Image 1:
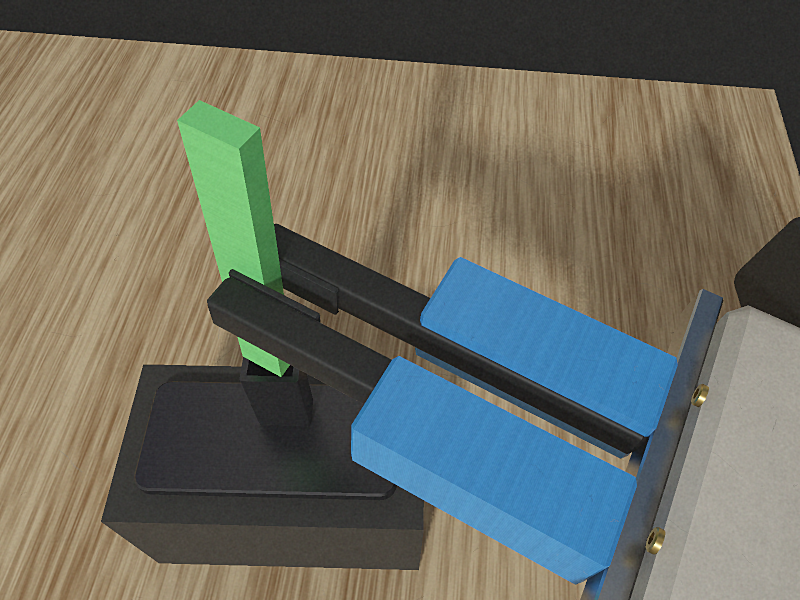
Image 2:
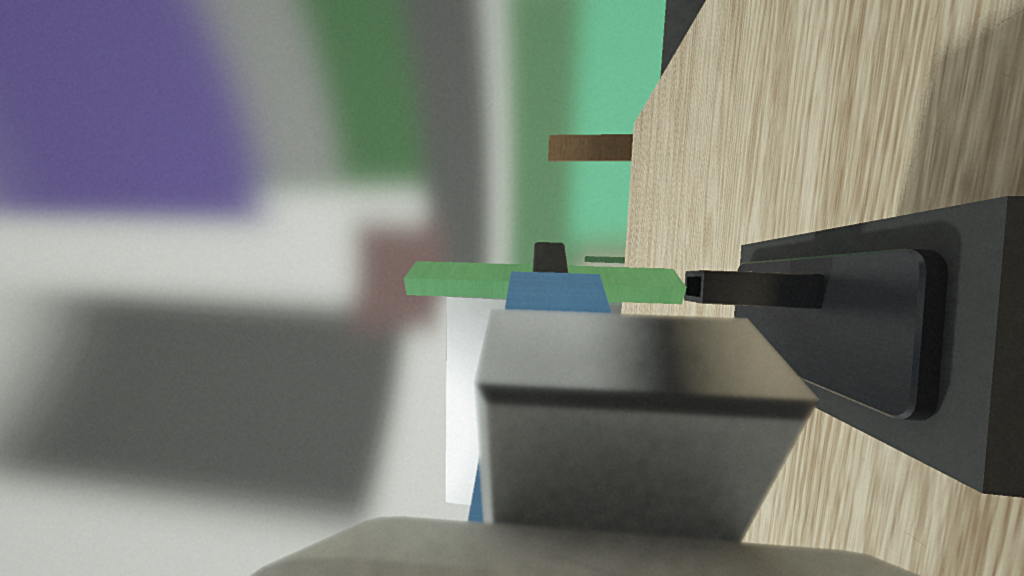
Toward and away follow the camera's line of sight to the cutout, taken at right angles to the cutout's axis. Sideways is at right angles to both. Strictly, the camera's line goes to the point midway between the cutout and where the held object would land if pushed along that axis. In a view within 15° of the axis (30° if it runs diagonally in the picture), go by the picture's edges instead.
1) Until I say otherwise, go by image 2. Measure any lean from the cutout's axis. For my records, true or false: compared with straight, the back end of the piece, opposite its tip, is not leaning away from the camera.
True
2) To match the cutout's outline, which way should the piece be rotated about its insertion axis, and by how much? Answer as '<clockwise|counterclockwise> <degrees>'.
counterclockwise 27
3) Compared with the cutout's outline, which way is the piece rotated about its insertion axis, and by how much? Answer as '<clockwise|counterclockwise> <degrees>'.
clockwise 27
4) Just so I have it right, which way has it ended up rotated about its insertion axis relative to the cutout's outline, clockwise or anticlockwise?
Clockwise
